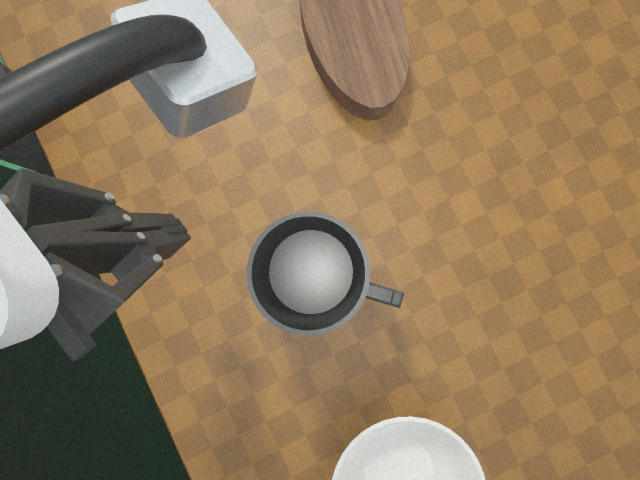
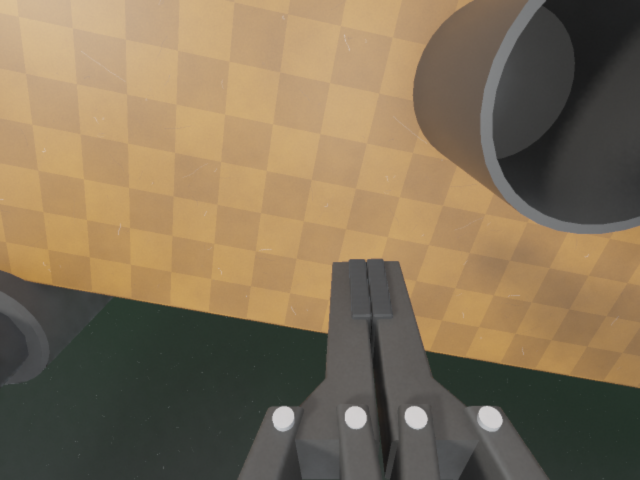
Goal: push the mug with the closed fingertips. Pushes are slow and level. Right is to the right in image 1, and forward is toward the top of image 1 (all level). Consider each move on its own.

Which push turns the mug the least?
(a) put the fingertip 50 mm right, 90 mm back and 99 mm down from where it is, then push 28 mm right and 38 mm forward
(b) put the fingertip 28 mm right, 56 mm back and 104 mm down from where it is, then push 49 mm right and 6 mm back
(a)

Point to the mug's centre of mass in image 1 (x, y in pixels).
(317, 274)

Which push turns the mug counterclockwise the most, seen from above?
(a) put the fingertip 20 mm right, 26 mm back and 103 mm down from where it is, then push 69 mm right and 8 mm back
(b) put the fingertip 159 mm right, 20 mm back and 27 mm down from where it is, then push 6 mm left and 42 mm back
(a)
